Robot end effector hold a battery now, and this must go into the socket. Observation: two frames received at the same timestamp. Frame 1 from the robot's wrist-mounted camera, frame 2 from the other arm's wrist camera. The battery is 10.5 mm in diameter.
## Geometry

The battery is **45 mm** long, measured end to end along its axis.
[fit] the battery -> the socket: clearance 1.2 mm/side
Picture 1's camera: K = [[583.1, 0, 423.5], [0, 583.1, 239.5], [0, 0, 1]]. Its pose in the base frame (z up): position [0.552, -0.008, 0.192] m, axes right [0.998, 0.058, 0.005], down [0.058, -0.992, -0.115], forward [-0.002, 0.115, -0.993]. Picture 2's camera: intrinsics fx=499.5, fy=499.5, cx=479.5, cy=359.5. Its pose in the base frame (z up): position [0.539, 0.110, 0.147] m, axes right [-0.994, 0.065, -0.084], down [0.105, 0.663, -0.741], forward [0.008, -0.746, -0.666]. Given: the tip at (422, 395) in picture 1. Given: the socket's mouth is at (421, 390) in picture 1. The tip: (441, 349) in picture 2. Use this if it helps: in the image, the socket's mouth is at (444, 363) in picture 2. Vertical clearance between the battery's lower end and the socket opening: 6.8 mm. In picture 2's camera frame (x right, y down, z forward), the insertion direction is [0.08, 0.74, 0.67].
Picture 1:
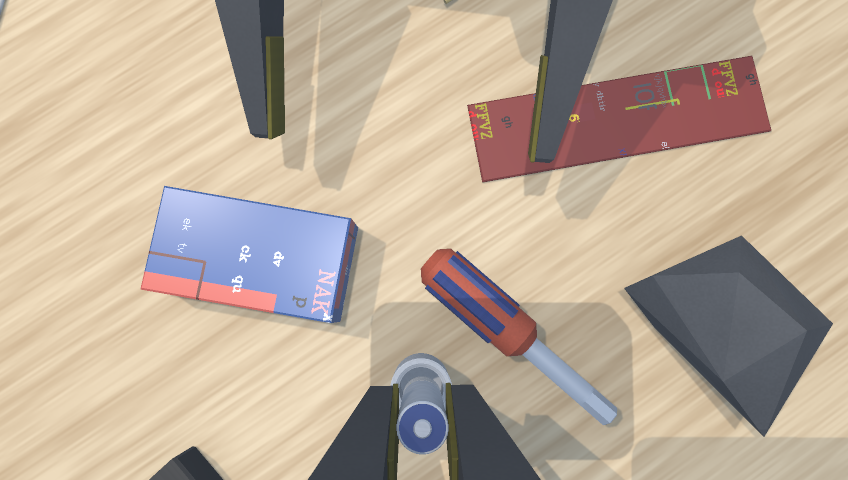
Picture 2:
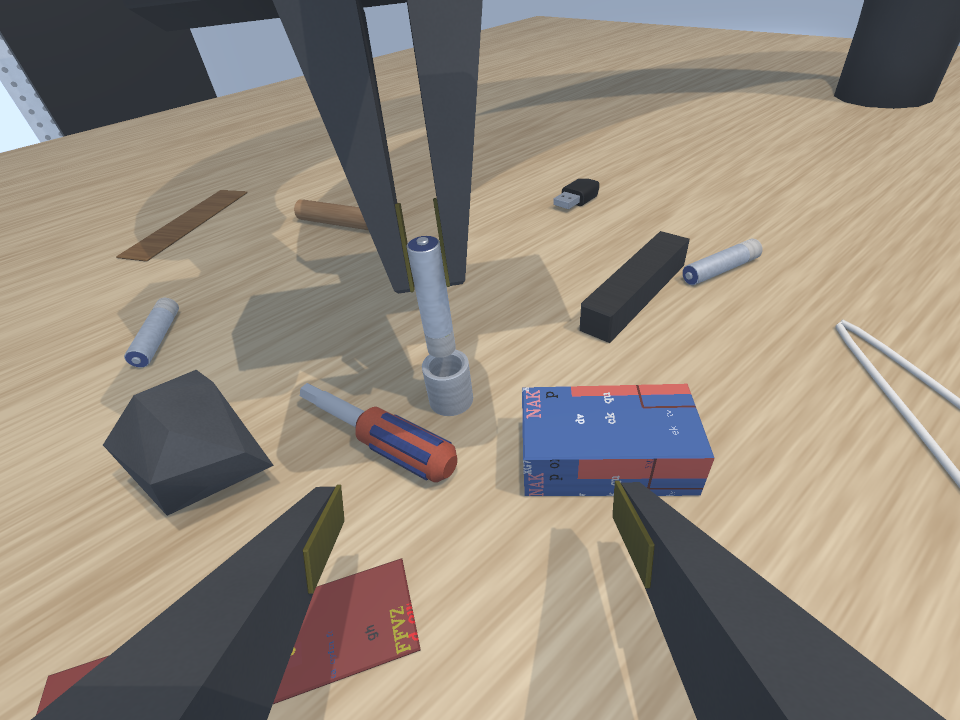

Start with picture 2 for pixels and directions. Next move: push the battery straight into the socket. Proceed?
Yes. It's lined up and straight, so slide it straight in.
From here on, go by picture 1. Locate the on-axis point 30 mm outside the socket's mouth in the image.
(421, 408)
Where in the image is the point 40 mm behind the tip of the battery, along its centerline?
(422, 424)
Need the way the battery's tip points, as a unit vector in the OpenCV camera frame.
[-0.01, 0.12, 0.99]
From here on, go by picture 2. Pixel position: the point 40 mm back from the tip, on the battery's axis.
(424, 254)
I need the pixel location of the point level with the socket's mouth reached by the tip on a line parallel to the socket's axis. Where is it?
(444, 362)
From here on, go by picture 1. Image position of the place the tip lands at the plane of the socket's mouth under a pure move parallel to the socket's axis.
(421, 391)
